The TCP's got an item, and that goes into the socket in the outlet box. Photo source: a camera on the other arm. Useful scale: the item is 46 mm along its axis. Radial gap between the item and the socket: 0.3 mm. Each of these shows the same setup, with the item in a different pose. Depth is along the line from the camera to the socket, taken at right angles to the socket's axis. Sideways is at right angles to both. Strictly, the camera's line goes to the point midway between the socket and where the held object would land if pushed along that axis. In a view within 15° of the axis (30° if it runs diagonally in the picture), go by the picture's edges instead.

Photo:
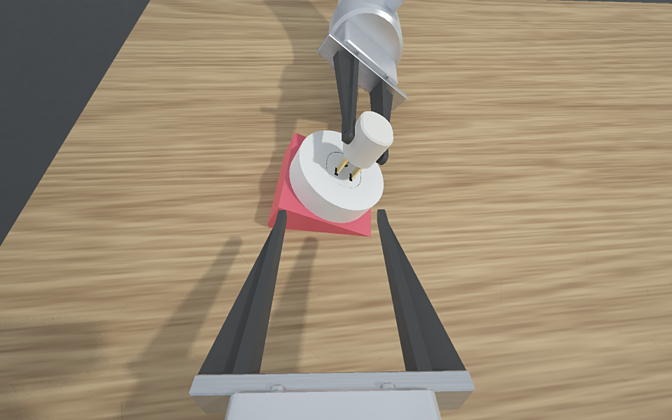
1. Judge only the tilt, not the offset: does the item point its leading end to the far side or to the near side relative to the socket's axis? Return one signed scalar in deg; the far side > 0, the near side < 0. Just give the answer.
0
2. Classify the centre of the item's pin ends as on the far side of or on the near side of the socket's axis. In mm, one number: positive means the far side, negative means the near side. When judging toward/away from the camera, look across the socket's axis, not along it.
-0.2
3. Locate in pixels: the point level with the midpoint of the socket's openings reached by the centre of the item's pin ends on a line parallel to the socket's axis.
[344, 169]
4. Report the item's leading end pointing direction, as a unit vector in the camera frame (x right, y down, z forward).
[-0.44, 0.48, 0.76]

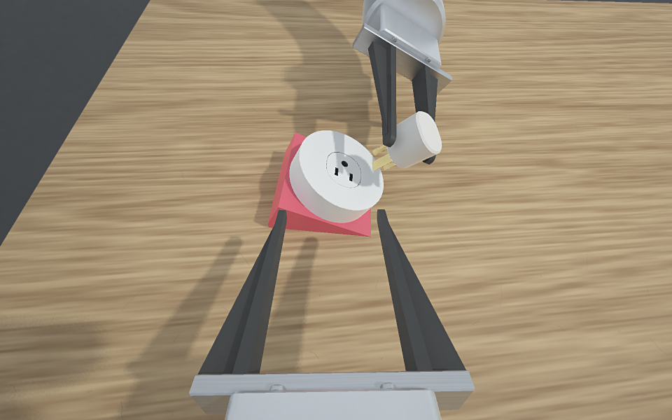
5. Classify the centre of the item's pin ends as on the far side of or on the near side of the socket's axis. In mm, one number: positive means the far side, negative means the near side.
10.1
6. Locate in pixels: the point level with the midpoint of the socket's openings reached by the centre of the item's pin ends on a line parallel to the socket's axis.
[362, 174]
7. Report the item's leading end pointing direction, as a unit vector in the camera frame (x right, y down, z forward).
[-0.64, 0.27, 0.72]

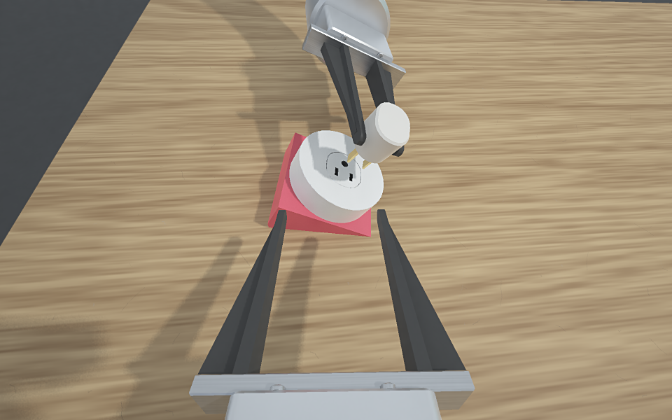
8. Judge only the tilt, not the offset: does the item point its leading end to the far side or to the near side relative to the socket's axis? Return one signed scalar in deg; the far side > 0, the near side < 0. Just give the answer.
11
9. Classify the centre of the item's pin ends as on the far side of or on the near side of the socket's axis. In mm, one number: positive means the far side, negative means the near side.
2.2
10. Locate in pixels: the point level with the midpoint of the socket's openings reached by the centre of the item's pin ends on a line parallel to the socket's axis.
[346, 168]
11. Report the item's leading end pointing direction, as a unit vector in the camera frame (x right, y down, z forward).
[-0.43, 0.28, 0.86]

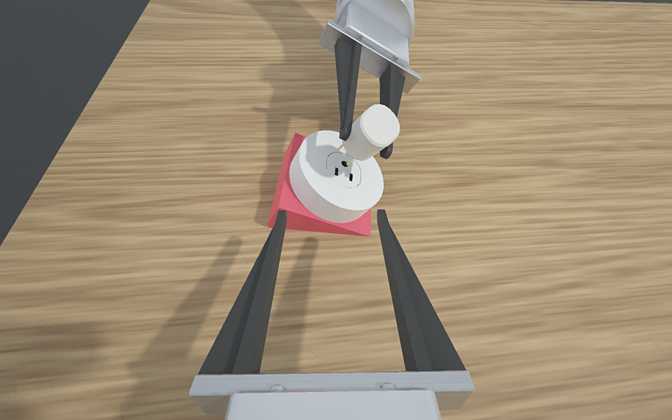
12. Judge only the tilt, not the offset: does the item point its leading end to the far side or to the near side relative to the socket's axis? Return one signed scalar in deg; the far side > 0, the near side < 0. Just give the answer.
16
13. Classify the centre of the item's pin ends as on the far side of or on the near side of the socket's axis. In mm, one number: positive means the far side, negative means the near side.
4.5
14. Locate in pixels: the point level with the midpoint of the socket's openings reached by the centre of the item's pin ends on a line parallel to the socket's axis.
[340, 161]
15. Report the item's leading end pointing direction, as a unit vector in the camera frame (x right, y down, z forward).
[-0.41, 0.18, 0.89]

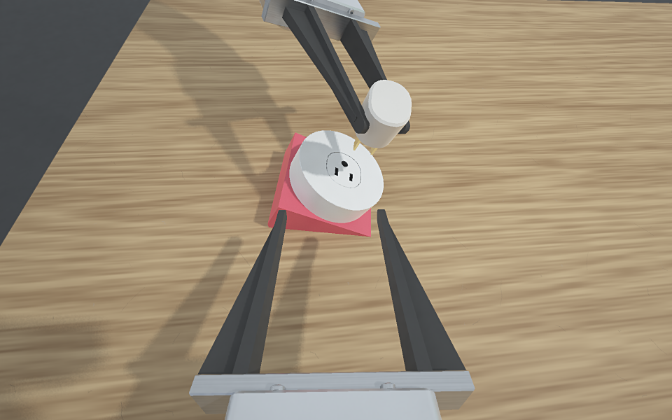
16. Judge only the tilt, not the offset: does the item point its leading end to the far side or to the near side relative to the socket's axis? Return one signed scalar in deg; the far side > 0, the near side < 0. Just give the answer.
20
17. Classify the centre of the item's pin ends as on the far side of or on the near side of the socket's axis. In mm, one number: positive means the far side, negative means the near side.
1.1
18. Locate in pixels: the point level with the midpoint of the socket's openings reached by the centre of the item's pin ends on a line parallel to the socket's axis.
[343, 167]
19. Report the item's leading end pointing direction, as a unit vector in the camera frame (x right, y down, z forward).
[-0.23, 0.26, 0.94]

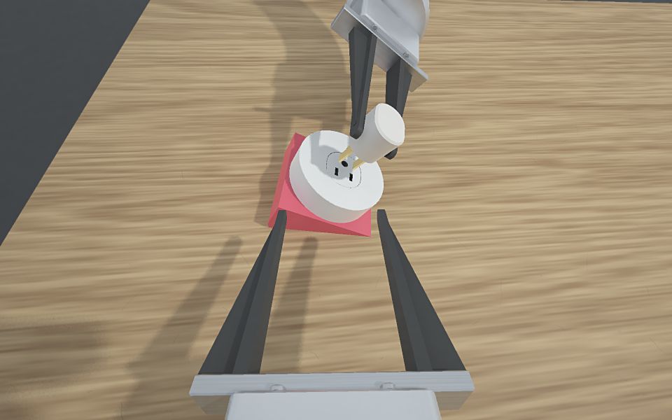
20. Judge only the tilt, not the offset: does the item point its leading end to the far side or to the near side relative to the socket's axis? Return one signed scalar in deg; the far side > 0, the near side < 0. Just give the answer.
3
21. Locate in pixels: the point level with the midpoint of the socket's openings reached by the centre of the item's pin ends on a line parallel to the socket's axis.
[339, 167]
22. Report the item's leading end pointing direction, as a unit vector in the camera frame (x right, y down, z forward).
[-0.56, 0.31, 0.76]

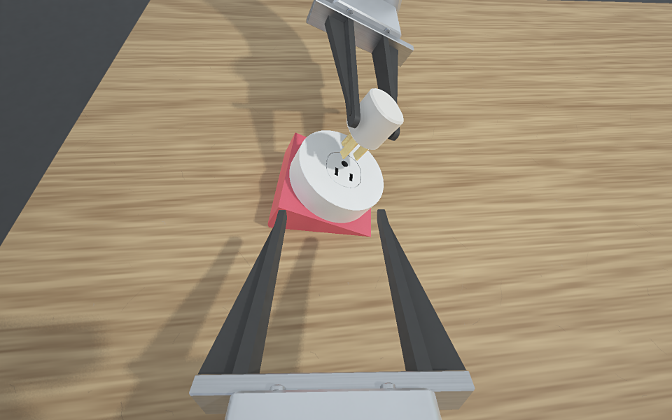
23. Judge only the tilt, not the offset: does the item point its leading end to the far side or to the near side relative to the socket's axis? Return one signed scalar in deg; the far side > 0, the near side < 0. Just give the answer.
-6
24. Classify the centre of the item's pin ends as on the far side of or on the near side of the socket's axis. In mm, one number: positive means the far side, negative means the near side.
0.2
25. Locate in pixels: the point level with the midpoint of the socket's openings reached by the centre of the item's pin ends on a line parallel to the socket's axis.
[336, 163]
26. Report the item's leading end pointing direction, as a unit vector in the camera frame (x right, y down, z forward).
[-0.55, 0.49, 0.68]

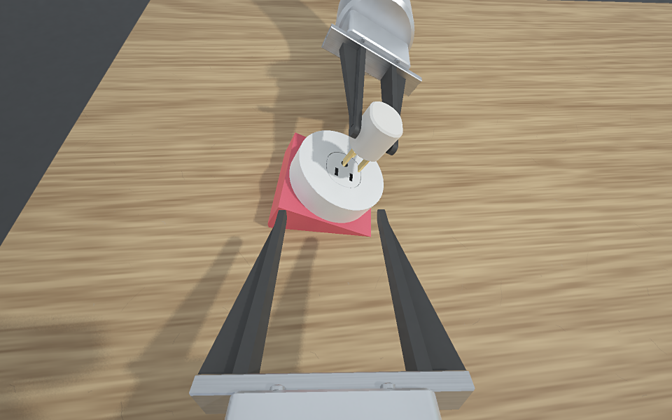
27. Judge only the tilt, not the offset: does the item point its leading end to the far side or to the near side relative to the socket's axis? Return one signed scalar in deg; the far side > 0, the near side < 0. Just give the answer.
0
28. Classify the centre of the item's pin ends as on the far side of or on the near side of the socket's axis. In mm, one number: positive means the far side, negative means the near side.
0.0
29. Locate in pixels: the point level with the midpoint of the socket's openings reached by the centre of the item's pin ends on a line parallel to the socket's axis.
[344, 169]
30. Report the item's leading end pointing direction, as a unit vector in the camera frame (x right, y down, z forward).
[-0.46, 0.46, 0.76]
